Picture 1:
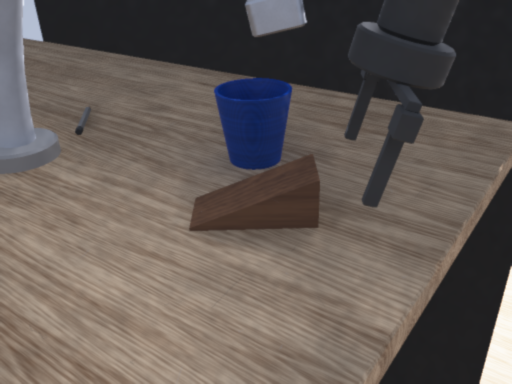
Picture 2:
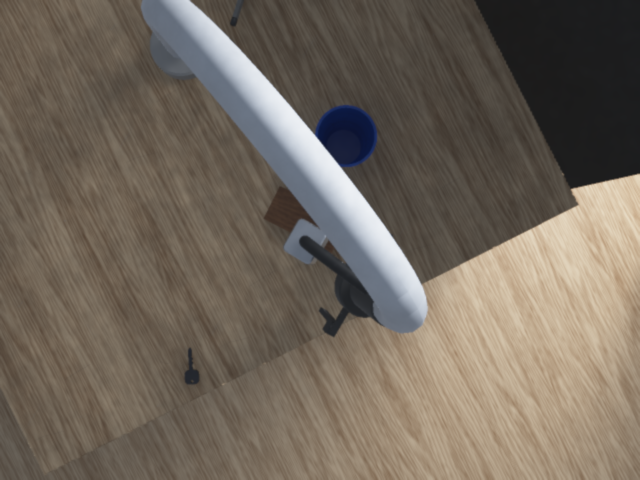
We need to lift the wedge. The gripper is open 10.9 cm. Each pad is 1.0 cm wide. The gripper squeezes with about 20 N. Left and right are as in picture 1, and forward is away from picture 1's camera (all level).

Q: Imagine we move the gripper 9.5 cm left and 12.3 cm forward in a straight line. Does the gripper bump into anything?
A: Yes
